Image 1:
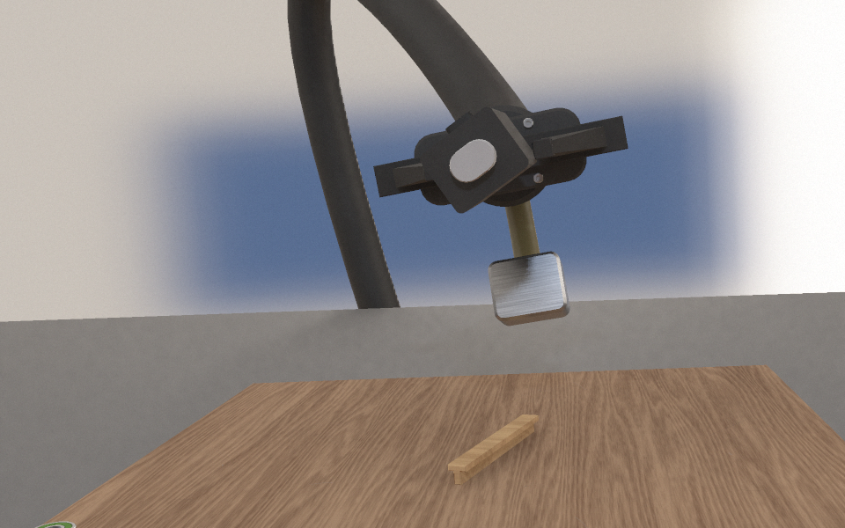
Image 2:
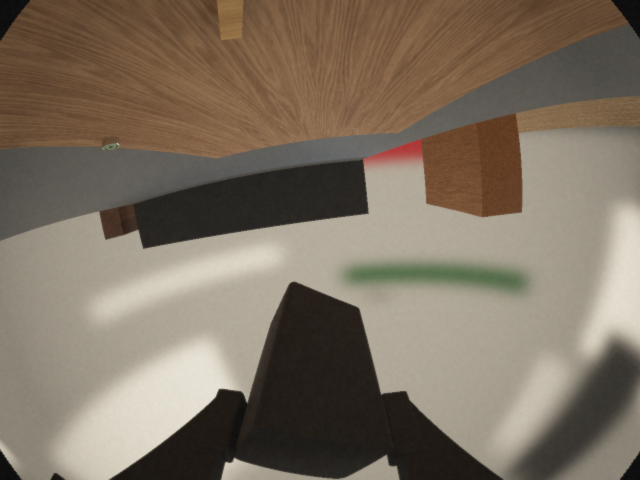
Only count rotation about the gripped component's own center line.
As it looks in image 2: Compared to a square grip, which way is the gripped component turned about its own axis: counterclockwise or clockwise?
clockwise

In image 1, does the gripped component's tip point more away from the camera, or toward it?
toward

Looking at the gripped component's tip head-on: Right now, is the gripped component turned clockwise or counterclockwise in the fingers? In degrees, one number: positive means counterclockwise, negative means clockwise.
25.3
